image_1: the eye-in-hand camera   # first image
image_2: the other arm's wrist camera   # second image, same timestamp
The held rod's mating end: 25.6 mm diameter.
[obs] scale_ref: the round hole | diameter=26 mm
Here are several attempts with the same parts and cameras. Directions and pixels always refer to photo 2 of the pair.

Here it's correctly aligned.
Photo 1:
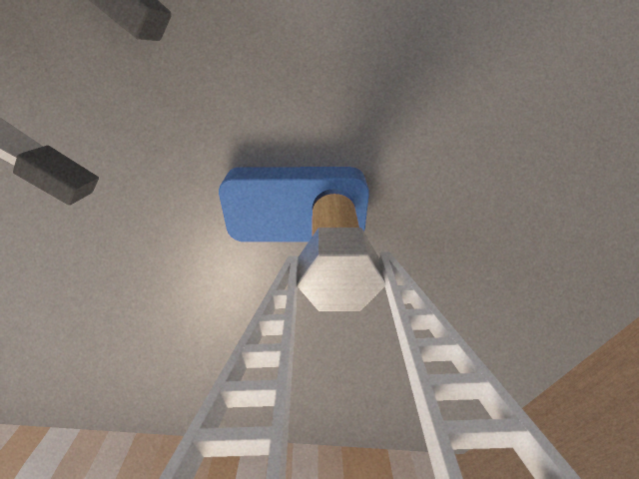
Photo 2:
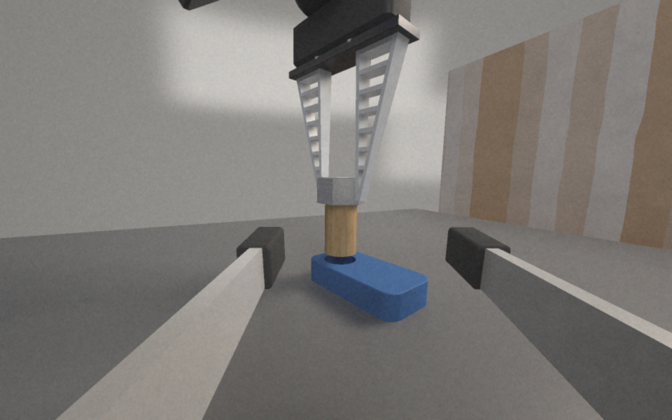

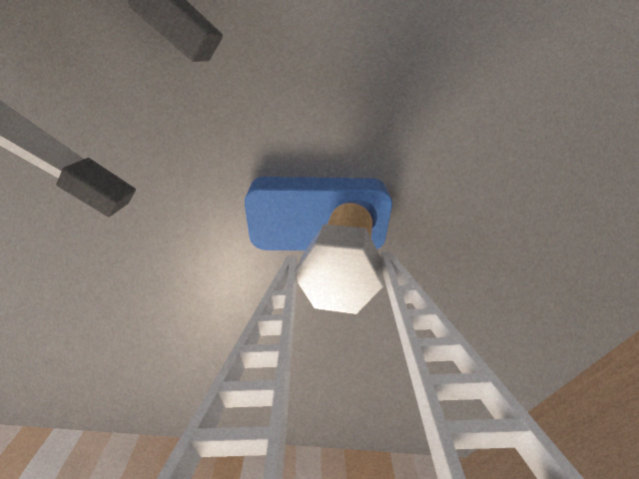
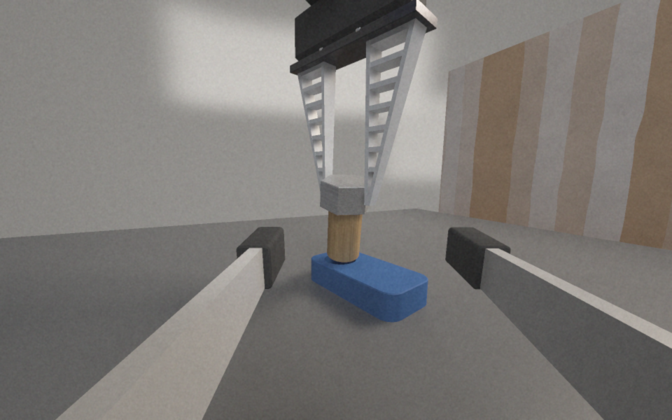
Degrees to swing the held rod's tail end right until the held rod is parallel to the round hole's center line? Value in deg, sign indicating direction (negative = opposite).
-2
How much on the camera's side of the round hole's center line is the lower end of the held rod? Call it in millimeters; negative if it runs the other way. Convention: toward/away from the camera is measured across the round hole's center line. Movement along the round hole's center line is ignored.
4
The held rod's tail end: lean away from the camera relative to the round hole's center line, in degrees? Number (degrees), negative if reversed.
-14
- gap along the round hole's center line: 6 mm

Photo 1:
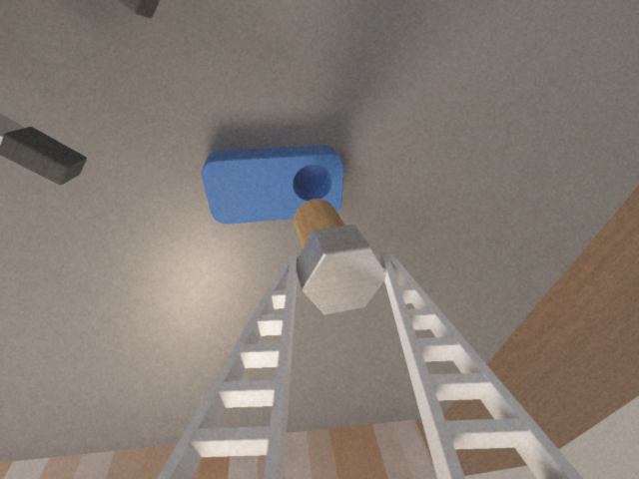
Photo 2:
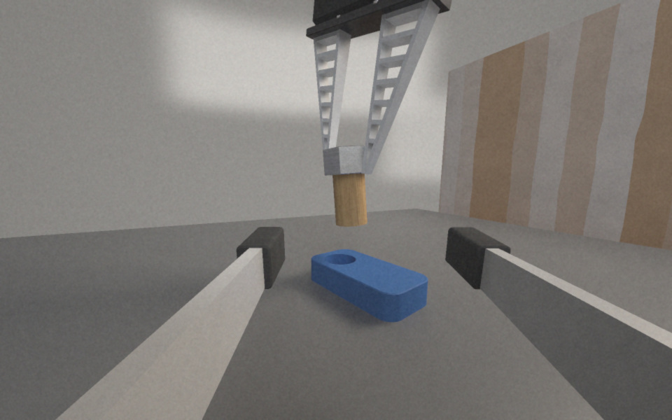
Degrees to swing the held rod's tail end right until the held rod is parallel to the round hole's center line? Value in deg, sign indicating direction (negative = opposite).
5
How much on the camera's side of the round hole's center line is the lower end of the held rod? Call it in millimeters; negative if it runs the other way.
-4
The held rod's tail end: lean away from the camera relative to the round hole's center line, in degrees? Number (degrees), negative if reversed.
0
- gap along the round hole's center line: 29 mm
